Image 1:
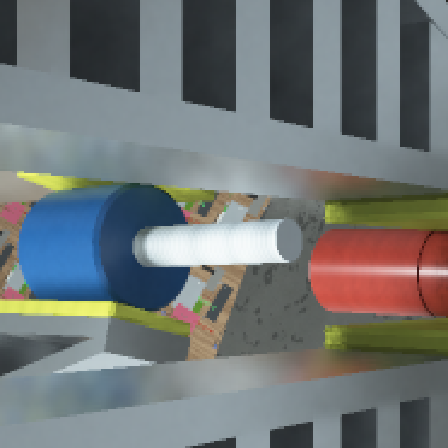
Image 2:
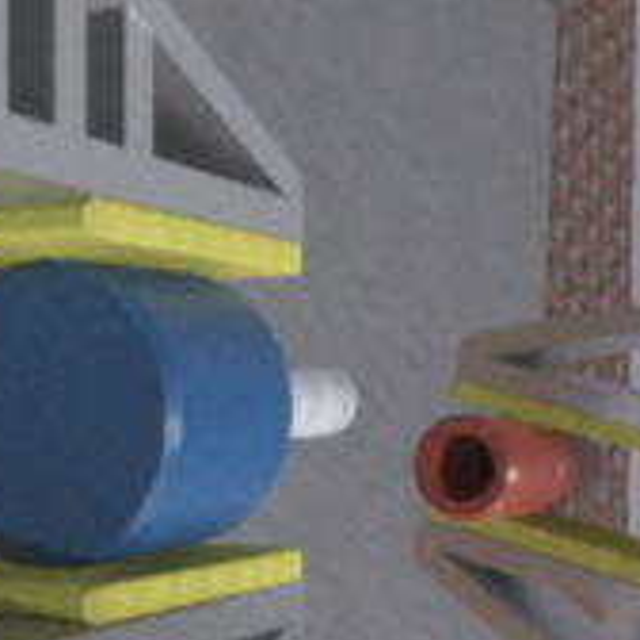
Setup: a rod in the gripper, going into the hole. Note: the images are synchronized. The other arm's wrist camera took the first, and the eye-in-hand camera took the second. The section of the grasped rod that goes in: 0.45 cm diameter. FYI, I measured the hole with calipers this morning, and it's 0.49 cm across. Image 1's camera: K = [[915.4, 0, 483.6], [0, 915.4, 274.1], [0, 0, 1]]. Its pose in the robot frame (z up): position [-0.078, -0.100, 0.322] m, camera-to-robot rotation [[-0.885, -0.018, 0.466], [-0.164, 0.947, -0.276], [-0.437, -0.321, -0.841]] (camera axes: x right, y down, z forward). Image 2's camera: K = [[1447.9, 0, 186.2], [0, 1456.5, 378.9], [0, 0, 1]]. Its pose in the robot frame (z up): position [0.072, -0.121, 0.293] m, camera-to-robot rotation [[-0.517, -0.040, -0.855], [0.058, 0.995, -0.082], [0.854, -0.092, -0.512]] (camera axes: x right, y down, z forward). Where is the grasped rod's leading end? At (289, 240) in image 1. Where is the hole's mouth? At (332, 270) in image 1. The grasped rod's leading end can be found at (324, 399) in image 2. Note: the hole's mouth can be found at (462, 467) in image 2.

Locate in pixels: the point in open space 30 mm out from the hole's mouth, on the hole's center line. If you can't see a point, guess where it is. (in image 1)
(102, 264)
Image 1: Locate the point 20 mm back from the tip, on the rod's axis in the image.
(147, 247)
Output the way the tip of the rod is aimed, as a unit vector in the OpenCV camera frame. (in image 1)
[0.90, -0.03, -0.44]
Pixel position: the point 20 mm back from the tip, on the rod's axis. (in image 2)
(172, 408)
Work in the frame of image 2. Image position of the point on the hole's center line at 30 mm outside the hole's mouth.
(271, 473)
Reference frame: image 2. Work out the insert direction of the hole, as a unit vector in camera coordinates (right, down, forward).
[0.50, 0.04, 0.86]
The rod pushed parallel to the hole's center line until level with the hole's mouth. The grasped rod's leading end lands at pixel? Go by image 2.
(384, 404)
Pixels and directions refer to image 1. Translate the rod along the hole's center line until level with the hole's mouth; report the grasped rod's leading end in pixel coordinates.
(374, 240)
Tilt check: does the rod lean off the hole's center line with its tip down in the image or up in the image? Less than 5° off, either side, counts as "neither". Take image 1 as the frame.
neither
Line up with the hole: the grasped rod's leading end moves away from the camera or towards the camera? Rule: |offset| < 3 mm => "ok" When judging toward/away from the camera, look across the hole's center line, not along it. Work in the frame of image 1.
Towards
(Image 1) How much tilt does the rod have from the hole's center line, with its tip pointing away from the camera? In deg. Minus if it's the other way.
1
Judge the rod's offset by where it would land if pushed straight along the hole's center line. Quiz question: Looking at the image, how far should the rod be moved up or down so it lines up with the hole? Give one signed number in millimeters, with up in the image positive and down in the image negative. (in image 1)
-2.8 mm
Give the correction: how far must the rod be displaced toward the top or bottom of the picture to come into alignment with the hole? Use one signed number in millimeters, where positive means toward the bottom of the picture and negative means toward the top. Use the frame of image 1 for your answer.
+2.8 mm
